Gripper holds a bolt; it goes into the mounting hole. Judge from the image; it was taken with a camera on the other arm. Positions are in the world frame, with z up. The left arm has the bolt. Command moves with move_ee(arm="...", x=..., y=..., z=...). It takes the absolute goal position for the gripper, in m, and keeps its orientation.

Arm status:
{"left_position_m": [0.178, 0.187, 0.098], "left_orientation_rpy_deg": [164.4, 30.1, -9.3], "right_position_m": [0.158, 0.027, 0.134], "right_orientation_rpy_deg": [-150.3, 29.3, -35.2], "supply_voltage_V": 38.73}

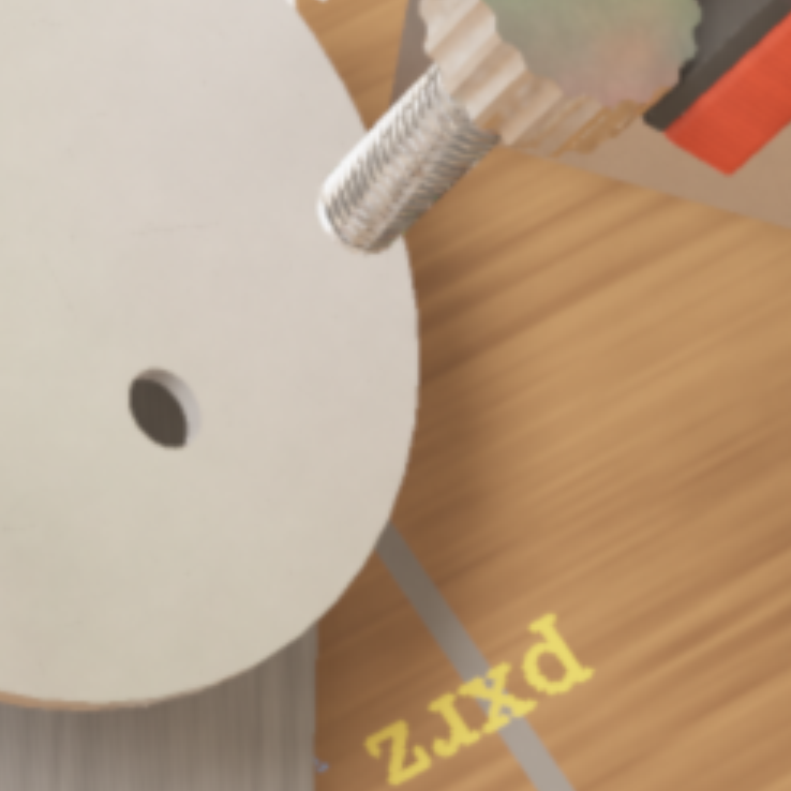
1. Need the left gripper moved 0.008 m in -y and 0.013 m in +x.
move_ee(arm="left", x=0.191, y=0.179, z=0.098)
